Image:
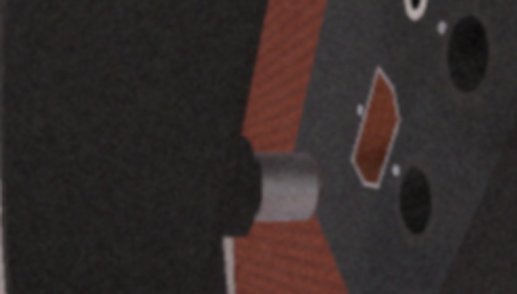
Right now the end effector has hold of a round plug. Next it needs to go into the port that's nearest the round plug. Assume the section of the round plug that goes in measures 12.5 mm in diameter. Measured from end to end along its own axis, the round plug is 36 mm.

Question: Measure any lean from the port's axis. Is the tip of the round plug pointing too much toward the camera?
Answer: No

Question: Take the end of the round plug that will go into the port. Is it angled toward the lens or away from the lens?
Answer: Away from the lens

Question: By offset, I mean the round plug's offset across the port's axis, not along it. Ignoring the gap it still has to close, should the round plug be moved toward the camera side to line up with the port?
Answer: Yes

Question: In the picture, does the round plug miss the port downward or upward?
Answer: It misses upward in the picture.

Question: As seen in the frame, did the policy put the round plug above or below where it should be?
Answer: Above
